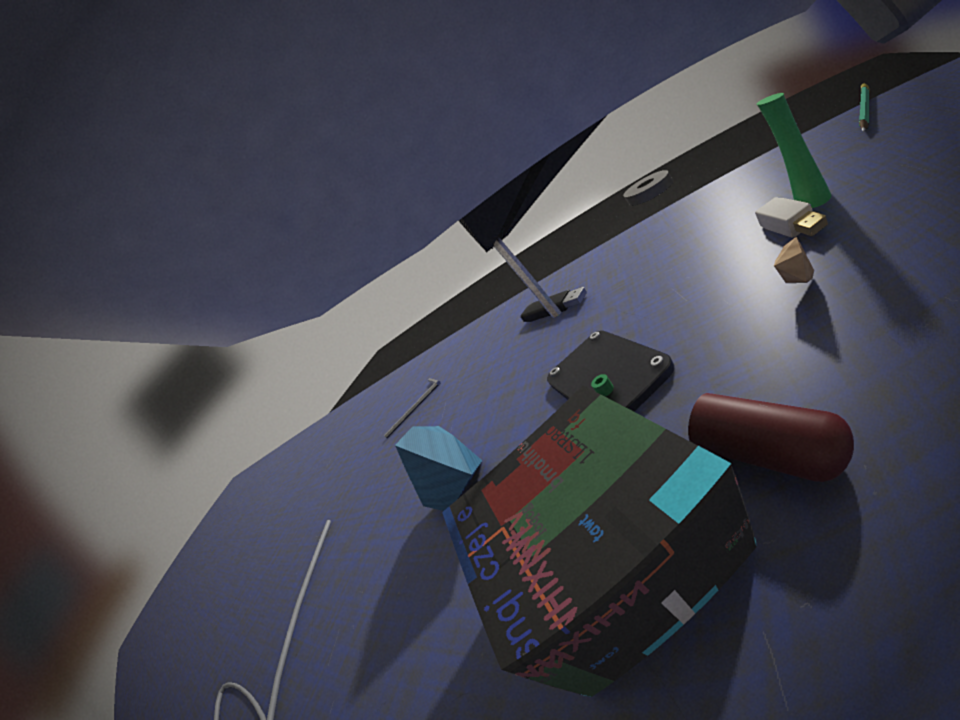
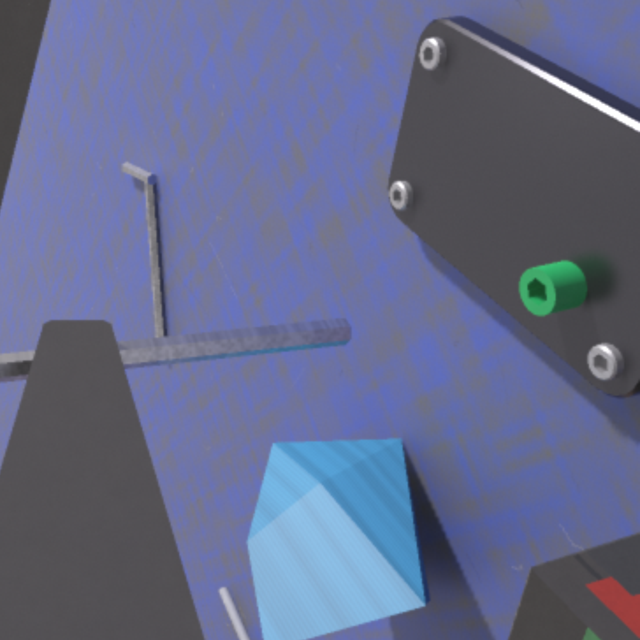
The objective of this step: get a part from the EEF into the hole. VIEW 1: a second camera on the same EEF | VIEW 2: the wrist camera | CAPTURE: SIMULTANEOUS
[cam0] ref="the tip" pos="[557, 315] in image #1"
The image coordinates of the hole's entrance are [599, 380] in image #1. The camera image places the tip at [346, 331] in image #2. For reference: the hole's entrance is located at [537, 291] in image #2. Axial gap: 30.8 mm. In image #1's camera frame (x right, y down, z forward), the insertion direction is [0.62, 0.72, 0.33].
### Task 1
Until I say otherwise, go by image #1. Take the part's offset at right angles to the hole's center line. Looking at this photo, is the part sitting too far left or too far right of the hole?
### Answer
It's sitting too far right.
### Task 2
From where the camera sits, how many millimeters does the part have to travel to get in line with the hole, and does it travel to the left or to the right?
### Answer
1.2 mm, to the left
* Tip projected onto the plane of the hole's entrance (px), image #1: [601, 379]
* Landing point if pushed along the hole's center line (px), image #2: [541, 286]
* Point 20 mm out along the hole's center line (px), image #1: [571, 340]
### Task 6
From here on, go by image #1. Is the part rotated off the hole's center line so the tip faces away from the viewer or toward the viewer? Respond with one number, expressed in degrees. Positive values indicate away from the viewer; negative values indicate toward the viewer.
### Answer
-10
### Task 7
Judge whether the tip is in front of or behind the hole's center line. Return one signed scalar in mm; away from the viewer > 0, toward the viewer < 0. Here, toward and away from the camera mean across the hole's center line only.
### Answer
-0.1
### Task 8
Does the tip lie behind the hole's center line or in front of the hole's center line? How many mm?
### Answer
0.1 mm in front
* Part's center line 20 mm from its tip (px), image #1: [519, 269]
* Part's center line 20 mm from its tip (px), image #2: [196, 347]
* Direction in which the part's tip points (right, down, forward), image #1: [0.65, 0.74, 0.16]
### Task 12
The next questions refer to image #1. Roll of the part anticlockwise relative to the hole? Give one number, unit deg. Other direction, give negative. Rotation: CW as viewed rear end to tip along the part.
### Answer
0
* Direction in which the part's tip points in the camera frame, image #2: [0.99, -0.10, 0.12]
